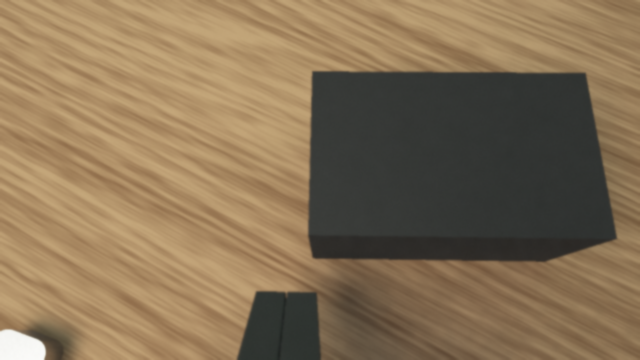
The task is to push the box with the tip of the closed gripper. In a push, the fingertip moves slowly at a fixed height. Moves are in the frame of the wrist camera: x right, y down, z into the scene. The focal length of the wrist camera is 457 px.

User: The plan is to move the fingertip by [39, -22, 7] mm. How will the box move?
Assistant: It slides along with almost no turn.

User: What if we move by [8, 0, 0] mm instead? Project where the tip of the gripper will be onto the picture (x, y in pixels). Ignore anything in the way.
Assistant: [320, 312]
